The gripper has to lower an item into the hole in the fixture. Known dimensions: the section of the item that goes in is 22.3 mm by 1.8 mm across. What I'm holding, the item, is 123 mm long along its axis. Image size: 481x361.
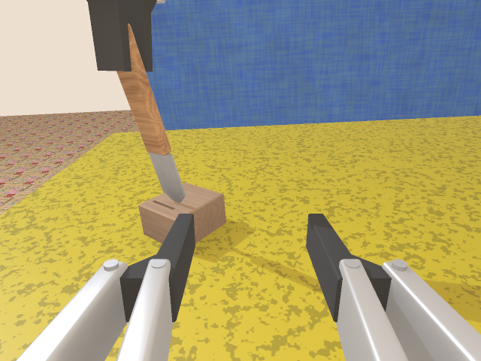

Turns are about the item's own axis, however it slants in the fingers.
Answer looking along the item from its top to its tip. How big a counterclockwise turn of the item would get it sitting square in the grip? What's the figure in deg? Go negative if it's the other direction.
21

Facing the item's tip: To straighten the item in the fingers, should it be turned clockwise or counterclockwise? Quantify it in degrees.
21° clockwise

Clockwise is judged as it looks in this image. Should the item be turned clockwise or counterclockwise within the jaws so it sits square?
counterclockwise
